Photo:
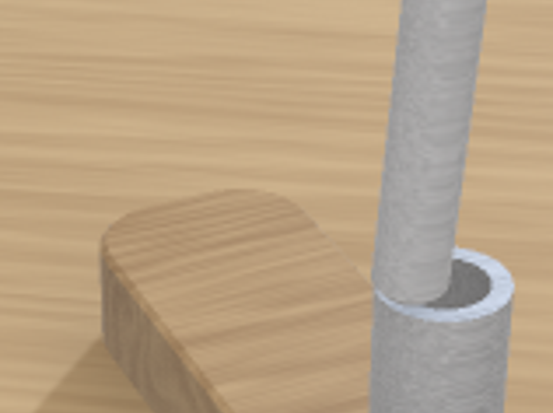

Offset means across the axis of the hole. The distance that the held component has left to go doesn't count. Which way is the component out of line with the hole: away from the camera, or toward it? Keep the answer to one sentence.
It is out of line toward the camera.
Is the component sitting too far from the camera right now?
No
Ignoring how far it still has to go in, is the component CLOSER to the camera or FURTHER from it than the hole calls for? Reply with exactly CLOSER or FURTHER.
CLOSER
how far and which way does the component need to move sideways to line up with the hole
3.2 mm right
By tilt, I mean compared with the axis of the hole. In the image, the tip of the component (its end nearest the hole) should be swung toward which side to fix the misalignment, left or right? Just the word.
right
